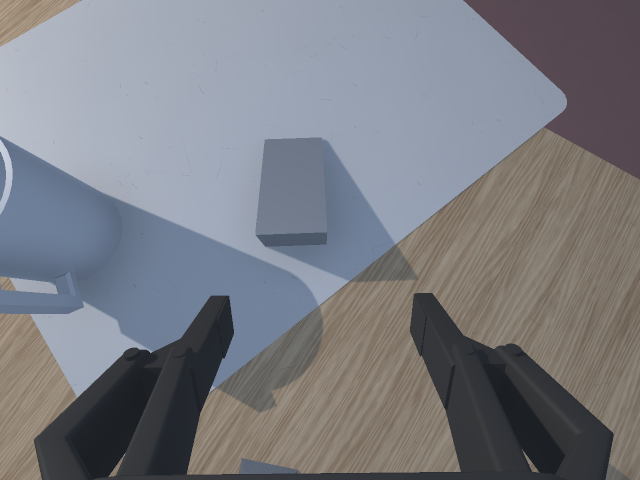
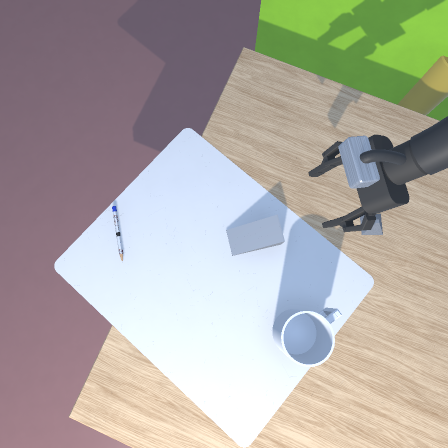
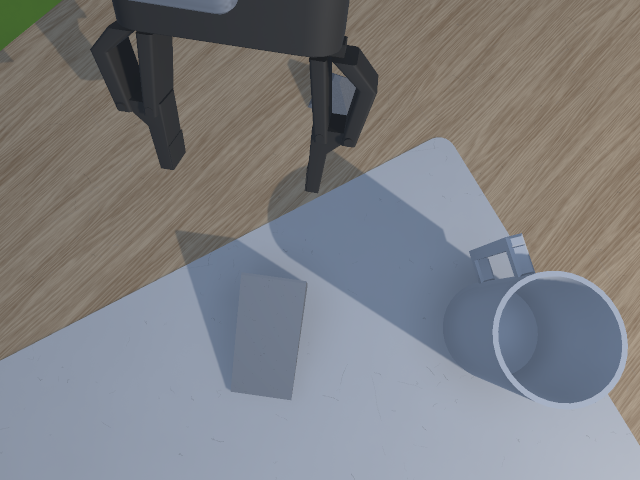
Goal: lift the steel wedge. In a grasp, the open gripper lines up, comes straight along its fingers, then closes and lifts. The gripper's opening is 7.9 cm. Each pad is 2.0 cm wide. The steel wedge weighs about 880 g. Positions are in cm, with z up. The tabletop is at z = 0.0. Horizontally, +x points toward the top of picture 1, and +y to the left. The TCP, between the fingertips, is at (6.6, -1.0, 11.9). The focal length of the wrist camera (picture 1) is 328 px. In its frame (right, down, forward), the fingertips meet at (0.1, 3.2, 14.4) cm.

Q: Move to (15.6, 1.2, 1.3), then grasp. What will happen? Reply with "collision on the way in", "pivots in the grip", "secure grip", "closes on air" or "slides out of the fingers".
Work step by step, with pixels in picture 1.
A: Open fingertips: (247, 201) and (343, 200)
Their height above the table: 1.3 cm
Way in: clear.
The fingers overlap it by 4.1 cm from their tips.
Width at the pads: 5.1 cm
Once gripped, the pads press on it head-on.
Weight: about 880 g
Center of mass: (293, 200)
The pads can hold that.
Answer: secure grip
